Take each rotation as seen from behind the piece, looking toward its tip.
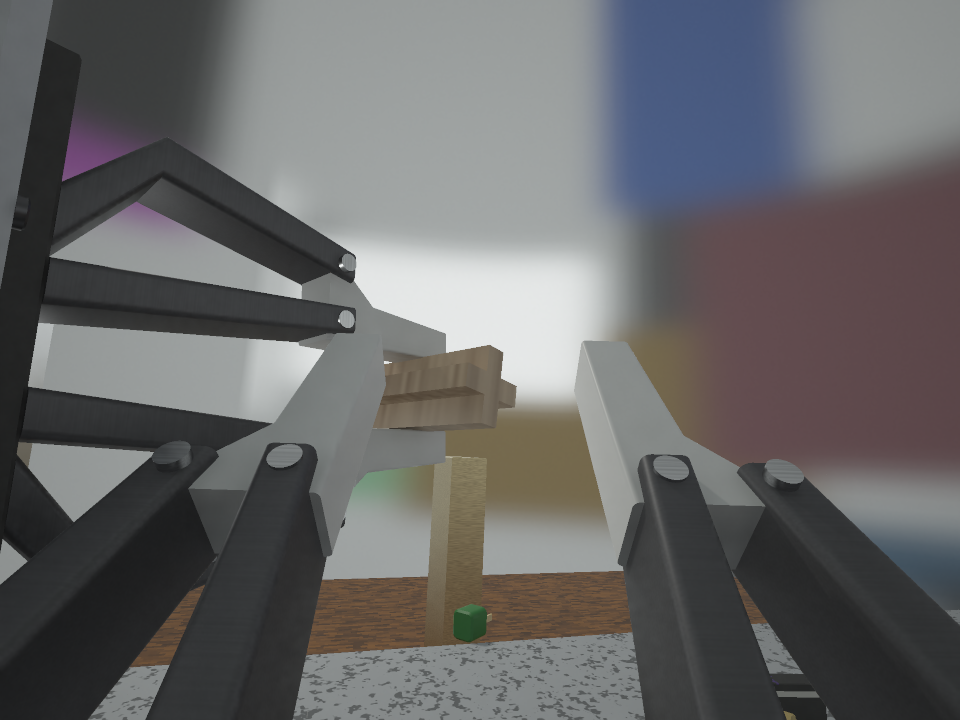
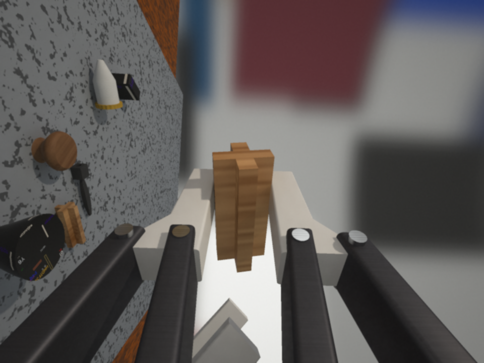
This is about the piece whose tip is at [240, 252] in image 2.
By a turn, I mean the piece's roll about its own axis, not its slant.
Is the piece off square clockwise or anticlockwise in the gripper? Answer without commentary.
Anticlockwise
